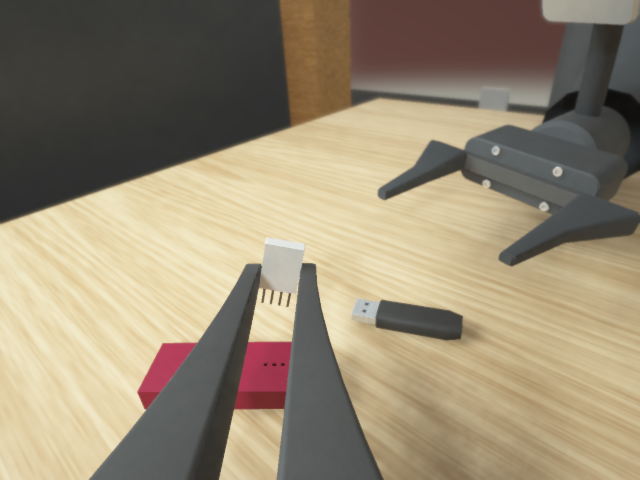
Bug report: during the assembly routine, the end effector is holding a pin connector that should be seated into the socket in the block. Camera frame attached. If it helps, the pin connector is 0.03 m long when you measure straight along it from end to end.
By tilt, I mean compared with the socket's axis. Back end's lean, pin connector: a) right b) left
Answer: a
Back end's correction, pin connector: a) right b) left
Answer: b
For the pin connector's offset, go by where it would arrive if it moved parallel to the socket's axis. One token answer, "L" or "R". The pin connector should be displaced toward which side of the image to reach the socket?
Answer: L
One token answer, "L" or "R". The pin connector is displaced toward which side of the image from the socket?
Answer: R
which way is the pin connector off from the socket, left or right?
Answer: right
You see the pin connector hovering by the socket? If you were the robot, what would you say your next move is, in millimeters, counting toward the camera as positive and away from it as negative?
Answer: +16 mm
